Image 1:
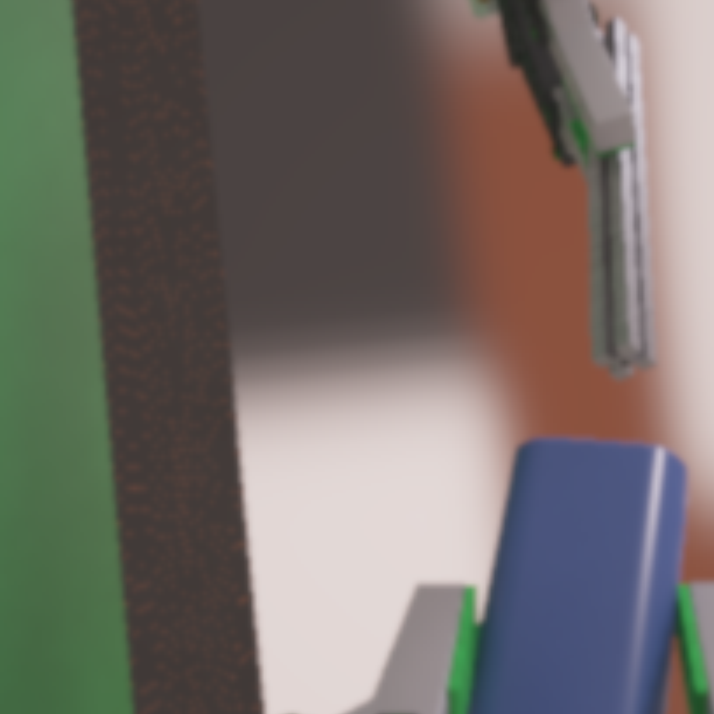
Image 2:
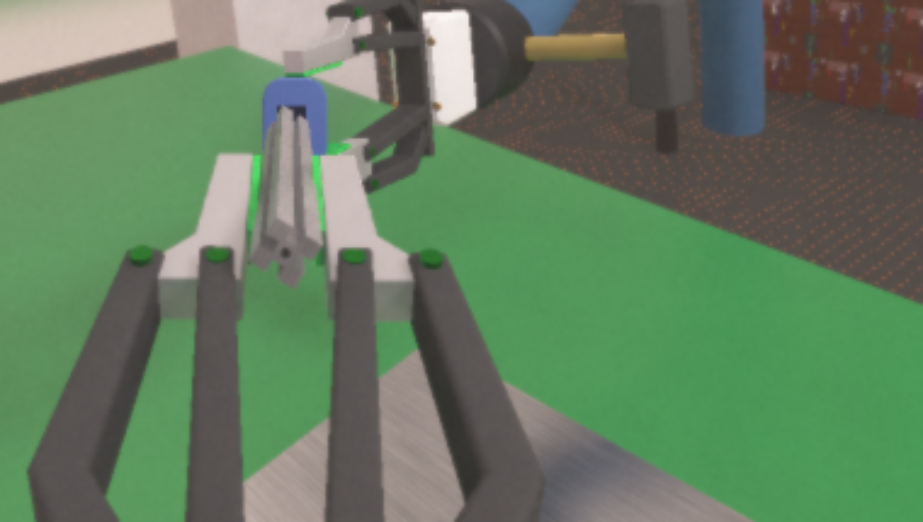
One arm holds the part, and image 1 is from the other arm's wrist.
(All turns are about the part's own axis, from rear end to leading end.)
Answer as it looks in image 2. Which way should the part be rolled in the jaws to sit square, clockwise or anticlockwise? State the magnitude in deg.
anticlockwise, 31.7 degrees
